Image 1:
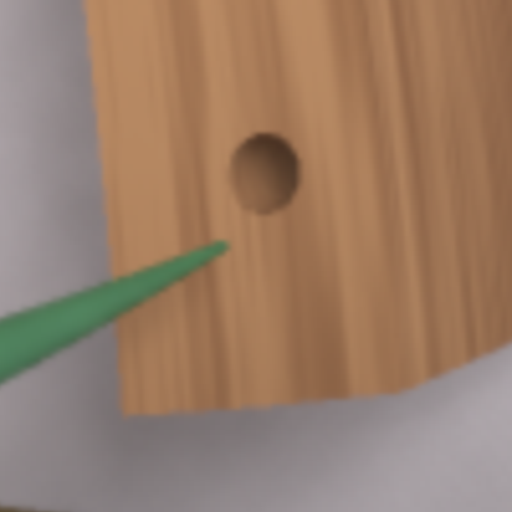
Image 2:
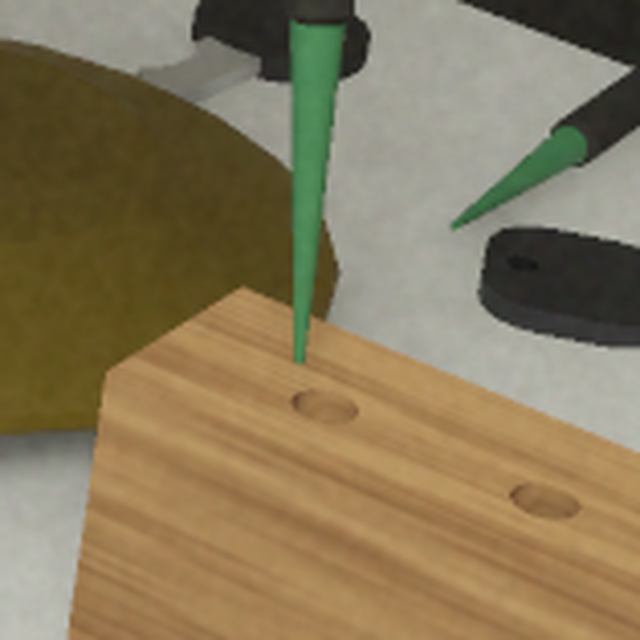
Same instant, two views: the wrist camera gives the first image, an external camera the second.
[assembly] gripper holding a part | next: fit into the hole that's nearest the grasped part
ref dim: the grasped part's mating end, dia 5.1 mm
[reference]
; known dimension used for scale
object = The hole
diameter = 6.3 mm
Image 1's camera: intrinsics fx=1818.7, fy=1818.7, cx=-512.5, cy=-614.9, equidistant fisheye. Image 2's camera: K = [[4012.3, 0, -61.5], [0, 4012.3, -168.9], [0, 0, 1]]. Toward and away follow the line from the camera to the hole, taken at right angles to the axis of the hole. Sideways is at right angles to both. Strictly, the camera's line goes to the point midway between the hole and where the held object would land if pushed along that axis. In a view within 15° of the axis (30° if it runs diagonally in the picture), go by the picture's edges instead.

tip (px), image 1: (223, 245)
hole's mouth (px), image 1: (263, 173)
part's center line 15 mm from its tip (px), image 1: (102, 304)
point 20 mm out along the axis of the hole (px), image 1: (121, 194)
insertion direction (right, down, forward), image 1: [0.79, 0.26, 0.56]
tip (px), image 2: (299, 362)
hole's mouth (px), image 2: (325, 406)
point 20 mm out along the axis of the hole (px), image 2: (358, 212)
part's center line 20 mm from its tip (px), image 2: (310, 154)
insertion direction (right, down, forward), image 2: [-0.12, 0.93, 0.36]
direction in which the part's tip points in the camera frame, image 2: [-0.04, 0.98, 0.18]
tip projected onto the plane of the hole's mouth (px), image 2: (297, 374)
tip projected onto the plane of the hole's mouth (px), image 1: (231, 244)
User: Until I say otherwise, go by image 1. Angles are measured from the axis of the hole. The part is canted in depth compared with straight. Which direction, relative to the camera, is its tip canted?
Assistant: Toward the camera
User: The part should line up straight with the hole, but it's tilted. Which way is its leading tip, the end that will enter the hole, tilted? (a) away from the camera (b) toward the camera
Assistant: b
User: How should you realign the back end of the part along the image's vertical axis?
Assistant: Tilt it up
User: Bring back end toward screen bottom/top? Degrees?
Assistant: Toward screen top, 10°
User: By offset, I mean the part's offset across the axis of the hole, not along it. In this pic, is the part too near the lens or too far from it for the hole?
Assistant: Too far
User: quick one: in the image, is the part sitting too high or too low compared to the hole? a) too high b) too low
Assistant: b
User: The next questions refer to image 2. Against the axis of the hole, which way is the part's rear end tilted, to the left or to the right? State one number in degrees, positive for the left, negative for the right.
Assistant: 6
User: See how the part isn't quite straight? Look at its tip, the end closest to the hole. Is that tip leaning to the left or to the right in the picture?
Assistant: Right
